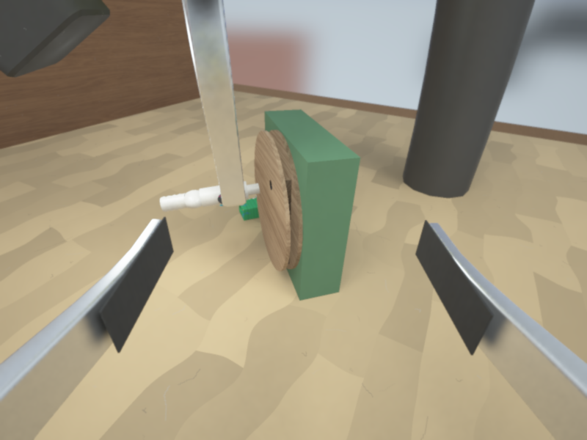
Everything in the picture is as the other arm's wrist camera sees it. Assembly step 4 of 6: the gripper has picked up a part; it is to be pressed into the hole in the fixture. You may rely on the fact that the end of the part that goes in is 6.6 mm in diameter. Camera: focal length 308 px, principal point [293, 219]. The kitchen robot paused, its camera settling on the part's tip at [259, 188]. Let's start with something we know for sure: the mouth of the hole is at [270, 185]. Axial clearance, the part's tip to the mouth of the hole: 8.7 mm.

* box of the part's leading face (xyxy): [258, 183, 260, 193]
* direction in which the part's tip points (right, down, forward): [0.98, -0.18, 0.13]
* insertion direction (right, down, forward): [0.96, -0.14, 0.26]
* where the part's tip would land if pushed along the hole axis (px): [272, 186]
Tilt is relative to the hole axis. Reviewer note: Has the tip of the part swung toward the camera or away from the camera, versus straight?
The tip has swung 7° toward the camera.
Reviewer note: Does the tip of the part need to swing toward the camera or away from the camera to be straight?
The tip needs to swing 7° away from the camera.
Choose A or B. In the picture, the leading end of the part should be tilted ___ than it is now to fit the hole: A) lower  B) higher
A
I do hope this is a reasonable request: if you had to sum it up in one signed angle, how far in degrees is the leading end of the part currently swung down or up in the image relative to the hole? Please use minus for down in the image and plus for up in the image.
+3°
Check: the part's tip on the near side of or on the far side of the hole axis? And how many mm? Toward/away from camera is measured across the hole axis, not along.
Unclear from this view: probably between 8.0 mm to the near side and 6.0 mm to the far side. A closer look or another angle would help.
